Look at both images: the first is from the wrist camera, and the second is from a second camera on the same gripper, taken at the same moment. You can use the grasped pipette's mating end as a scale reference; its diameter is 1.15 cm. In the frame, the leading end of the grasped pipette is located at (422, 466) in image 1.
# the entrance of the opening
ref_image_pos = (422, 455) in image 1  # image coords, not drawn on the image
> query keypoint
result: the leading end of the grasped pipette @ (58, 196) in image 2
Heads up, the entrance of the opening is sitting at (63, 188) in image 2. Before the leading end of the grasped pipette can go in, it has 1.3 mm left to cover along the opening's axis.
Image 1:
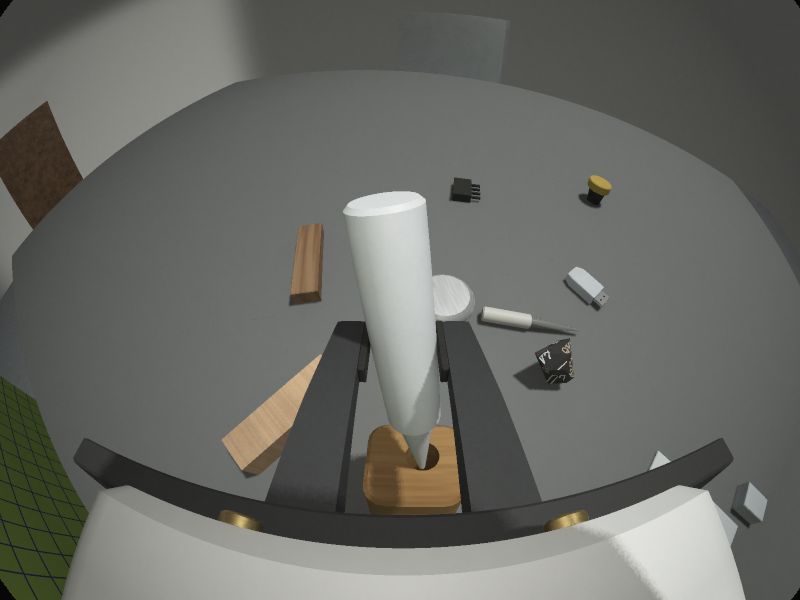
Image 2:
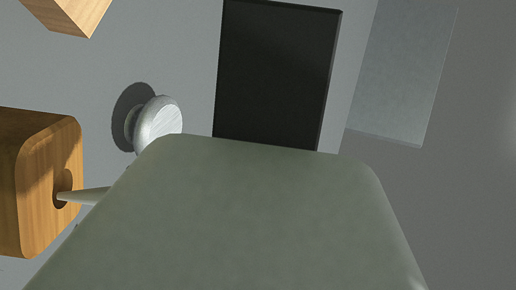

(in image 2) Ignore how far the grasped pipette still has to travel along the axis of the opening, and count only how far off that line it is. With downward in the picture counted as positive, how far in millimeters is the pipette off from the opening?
+2 mm
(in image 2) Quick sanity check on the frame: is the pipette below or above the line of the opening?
Below
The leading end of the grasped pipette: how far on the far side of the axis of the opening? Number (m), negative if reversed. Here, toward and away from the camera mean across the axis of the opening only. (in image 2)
-0.005
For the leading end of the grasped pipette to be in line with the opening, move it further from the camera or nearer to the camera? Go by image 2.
Further
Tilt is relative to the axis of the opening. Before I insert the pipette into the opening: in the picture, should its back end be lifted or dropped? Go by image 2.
Dropped
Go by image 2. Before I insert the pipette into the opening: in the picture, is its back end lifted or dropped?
Lifted
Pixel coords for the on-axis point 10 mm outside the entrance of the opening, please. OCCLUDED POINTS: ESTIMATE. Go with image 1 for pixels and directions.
(423, 443)
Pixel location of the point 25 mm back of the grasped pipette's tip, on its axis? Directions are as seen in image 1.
(416, 430)
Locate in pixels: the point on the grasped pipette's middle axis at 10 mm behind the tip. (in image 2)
(90, 196)
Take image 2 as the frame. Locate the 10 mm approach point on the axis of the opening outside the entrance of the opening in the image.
(93, 193)
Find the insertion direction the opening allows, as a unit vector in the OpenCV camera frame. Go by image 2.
[-0.99, -0.13, 0.02]
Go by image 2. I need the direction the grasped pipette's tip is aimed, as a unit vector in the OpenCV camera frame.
[-1.00, -0.02, 0.02]
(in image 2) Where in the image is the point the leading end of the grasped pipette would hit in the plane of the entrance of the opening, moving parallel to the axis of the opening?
(54, 195)
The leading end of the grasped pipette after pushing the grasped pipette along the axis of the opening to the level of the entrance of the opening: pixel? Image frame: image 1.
(421, 467)
